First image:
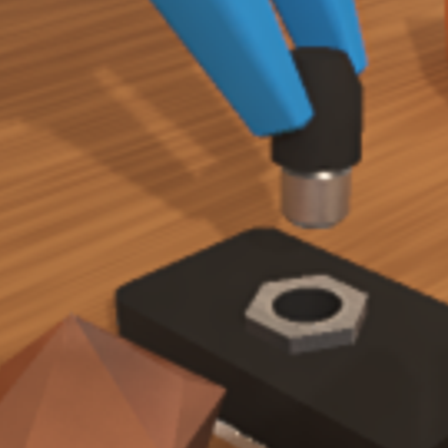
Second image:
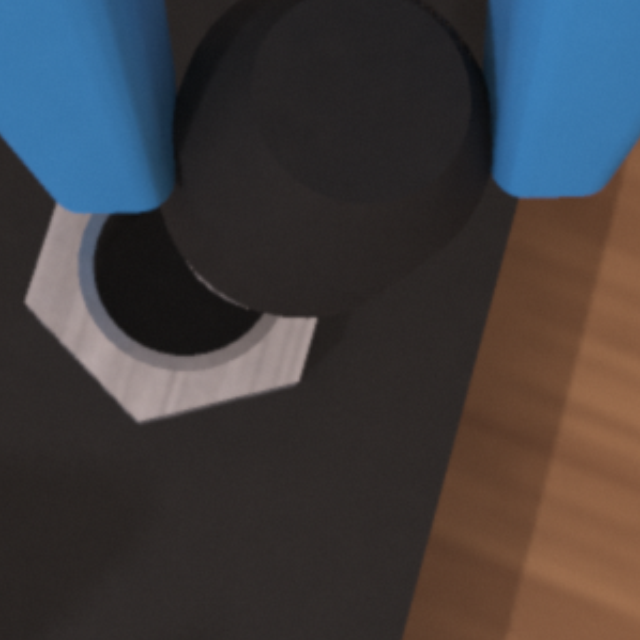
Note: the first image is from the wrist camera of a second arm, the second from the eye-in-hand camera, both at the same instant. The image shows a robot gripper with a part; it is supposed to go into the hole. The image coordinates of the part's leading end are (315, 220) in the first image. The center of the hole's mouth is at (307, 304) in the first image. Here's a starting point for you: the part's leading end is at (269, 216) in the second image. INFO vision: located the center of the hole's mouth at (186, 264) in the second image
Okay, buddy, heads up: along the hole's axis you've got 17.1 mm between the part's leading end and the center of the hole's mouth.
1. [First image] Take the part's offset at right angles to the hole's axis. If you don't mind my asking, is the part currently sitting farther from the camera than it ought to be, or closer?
farther
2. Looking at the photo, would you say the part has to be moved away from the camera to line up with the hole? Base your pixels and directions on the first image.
No
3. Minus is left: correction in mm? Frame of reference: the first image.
-1.8 mm
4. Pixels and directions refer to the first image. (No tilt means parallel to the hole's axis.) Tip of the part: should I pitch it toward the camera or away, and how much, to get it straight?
Away, 5°
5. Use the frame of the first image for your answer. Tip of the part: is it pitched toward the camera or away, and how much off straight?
Toward, 5°
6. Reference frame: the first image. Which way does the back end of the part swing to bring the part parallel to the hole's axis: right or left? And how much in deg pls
1° left
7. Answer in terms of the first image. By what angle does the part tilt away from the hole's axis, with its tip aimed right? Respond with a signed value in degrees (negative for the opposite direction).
-1
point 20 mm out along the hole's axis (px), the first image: (306, 220)
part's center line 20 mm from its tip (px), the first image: (316, 129)
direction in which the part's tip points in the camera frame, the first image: [-0.05, 0.94, 0.35]
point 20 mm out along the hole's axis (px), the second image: (189, 224)
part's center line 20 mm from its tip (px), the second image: (314, 157)
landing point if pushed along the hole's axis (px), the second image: (257, 251)
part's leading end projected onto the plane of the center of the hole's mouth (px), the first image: (315, 291)
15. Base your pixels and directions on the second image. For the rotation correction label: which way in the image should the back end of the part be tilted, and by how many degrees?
Left, 5°
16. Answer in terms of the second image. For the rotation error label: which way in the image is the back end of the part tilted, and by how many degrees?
Right, 5°
